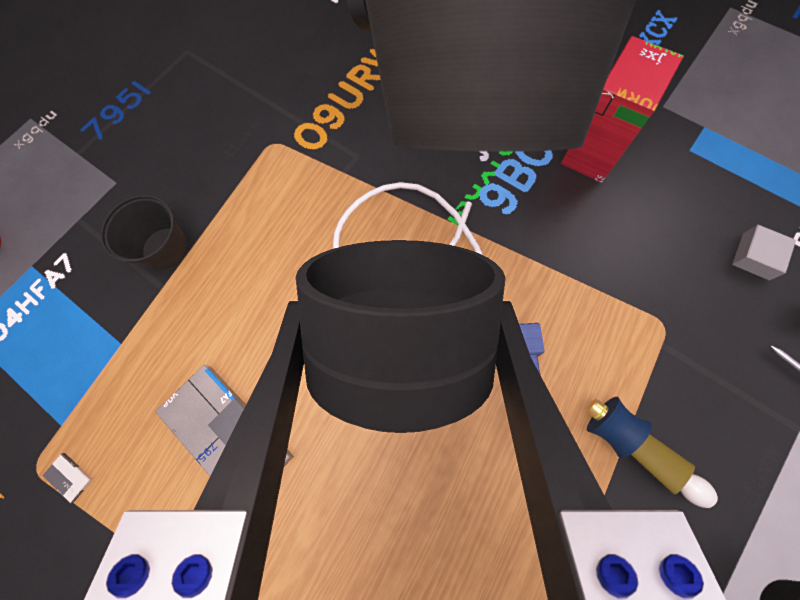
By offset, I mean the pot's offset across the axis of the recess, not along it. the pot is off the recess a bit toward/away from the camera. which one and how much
toward, 5.3 mm
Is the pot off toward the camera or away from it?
toward
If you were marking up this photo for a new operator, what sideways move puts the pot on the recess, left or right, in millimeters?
Left, 14.8 mm
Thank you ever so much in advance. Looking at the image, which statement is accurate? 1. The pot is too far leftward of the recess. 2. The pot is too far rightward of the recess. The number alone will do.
2
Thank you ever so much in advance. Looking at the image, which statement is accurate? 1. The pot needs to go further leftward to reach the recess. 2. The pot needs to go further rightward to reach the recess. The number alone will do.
1
